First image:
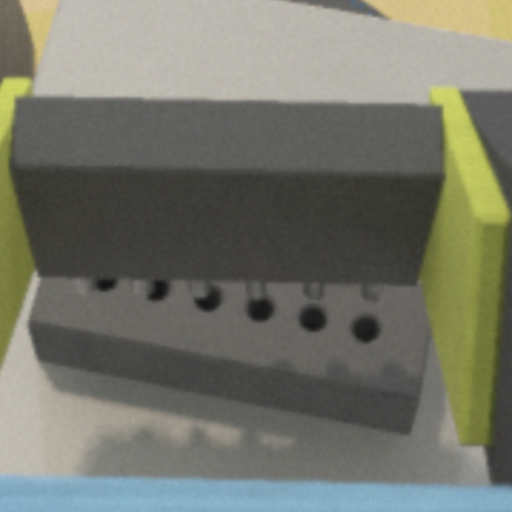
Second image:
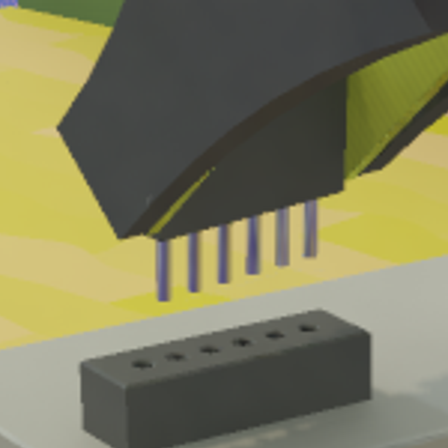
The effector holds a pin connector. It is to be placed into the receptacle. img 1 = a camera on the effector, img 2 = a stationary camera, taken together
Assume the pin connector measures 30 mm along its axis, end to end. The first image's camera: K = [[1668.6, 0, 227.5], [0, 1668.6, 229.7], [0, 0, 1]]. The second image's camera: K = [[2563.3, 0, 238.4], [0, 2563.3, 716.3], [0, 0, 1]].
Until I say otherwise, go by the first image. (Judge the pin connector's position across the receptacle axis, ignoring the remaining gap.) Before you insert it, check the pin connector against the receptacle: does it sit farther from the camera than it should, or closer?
Closer
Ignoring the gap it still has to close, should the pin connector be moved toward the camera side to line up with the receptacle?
No
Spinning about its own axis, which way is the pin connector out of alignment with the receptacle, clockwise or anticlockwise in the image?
It's out anticlockwise.
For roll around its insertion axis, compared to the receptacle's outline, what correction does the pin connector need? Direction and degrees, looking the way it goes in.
Clockwise 11°
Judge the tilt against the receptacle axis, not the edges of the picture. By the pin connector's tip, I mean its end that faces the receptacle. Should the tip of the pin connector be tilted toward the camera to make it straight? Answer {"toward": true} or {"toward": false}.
{"toward": true}
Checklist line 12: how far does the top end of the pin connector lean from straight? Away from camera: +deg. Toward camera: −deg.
-2°
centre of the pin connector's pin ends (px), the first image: [228, 288]
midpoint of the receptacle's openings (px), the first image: [234, 303]
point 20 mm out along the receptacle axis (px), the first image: [234, 206]
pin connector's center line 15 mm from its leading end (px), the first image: [227, 218]
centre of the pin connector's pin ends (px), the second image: [238, 277]
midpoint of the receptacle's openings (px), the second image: [227, 345]
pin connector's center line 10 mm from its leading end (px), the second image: [239, 201]
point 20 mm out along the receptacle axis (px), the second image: [223, 196]
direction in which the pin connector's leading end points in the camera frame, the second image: [-0.01, 0.88, 0.48]
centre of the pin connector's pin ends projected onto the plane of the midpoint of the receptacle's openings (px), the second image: [240, 351]
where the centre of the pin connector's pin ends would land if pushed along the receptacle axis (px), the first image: [228, 332]
